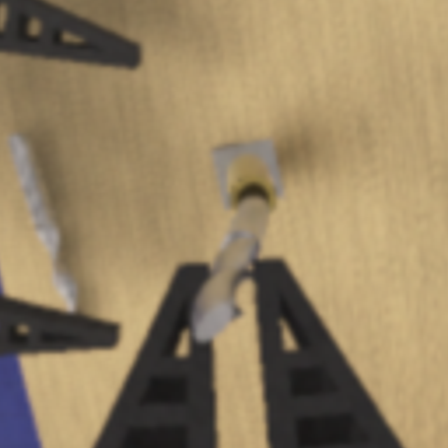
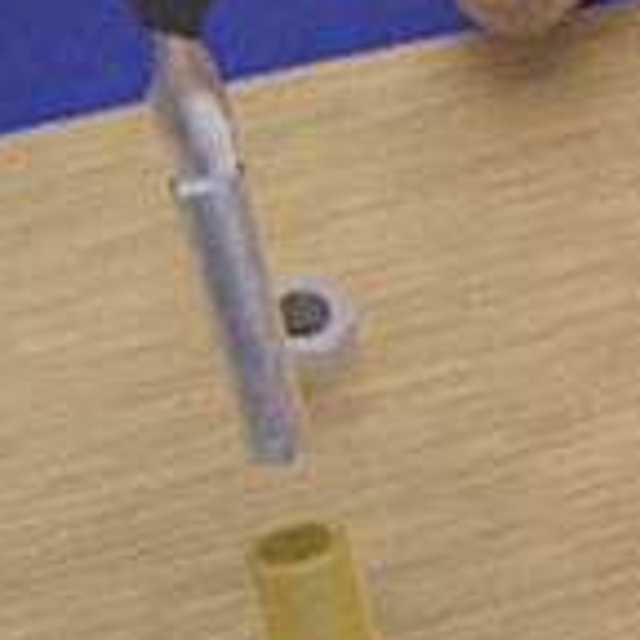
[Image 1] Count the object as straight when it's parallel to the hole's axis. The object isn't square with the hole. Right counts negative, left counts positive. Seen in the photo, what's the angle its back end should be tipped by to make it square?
-7°
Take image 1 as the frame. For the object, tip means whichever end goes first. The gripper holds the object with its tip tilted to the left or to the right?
The tip is tilted to the right.
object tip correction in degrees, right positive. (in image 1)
-7
